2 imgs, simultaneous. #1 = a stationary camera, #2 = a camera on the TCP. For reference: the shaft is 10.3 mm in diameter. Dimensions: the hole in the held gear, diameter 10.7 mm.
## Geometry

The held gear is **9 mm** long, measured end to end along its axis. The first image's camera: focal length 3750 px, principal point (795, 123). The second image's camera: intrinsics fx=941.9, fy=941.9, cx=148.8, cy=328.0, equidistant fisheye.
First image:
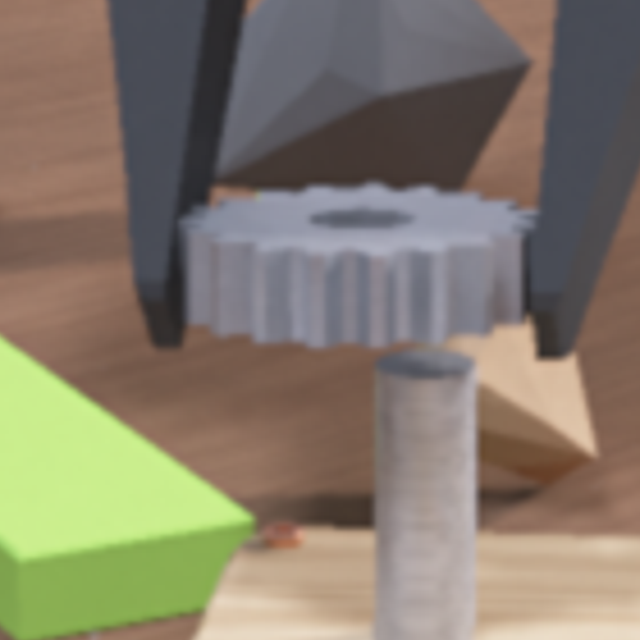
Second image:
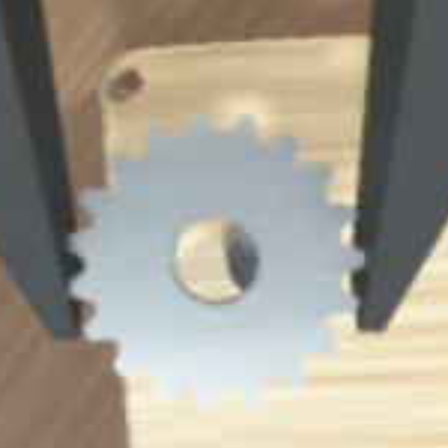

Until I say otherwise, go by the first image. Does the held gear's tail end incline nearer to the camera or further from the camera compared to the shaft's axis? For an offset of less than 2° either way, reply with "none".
further

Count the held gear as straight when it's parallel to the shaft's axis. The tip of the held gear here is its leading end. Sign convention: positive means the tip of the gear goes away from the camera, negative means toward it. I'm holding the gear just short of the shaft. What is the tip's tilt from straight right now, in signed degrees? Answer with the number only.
-4

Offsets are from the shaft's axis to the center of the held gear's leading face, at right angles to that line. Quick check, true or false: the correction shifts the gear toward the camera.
True

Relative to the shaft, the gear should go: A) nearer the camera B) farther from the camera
A
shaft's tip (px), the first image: (425, 363)
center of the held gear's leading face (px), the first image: (361, 308)
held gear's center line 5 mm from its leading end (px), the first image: (361, 259)
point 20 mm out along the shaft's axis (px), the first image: (426, 171)
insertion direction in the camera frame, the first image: [-0.03, 0.97, 0.23]
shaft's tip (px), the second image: (264, 261)
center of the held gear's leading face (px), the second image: (215, 259)
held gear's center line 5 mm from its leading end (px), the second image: (215, 260)
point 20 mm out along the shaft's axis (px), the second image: (275, 279)
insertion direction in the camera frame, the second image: [0.06, -0.17, 0.98]
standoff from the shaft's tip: 5 mm
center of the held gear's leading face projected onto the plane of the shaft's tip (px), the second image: (215, 255)
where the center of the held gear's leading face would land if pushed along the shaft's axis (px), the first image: (361, 358)

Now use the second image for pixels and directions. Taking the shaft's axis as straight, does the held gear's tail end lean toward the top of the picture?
yes
